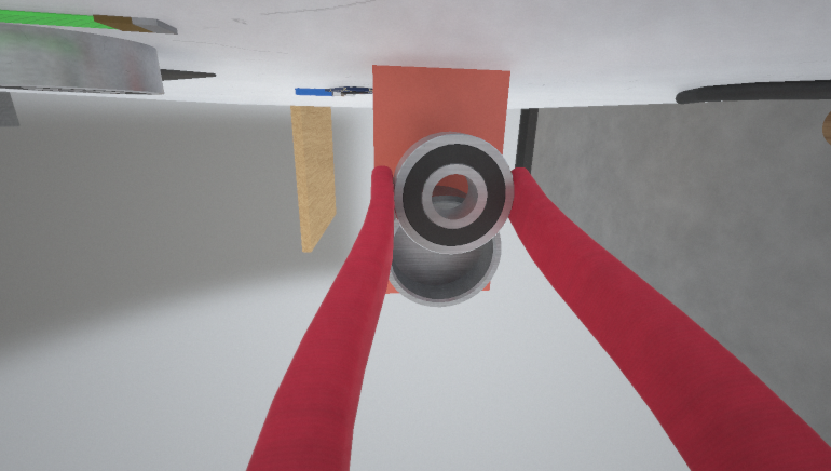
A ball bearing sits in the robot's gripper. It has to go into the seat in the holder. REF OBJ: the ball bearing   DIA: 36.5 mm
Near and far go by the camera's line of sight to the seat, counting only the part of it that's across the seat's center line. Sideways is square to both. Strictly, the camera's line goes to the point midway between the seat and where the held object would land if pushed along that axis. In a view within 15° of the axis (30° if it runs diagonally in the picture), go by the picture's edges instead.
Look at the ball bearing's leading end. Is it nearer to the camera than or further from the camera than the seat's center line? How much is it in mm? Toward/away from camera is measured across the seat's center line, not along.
nearer, 20.7 mm
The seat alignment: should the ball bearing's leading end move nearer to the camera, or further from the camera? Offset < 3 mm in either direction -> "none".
further
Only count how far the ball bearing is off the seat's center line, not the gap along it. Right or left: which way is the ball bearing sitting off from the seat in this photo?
right
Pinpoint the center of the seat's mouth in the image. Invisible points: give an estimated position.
(443, 254)
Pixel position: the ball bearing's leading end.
(447, 188)
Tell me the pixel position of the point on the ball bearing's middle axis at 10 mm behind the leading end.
(453, 195)
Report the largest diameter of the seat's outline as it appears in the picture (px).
105 px
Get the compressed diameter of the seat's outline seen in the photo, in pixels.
95 px
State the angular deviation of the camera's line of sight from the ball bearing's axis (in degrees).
16°
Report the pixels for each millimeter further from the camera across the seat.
2.6
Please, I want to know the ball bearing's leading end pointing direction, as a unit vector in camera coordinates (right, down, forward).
[-0.11, -0.30, 0.95]
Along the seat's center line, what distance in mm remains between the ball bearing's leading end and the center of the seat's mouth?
2.4 mm
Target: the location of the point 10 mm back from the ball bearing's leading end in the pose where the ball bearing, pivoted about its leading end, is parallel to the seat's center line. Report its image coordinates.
(453, 195)
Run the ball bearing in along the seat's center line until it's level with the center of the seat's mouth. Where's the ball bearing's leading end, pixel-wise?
(446, 187)
